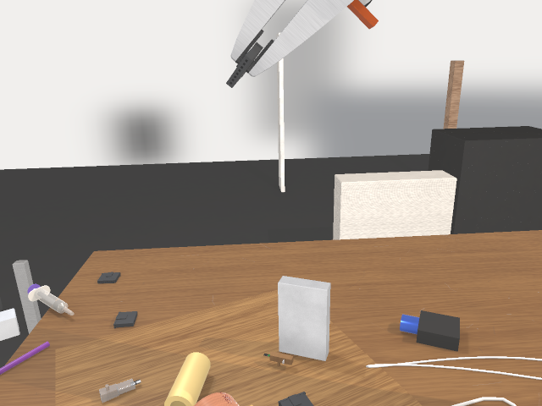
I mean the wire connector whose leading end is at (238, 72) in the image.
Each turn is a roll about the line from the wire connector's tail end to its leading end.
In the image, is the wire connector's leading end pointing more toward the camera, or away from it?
toward
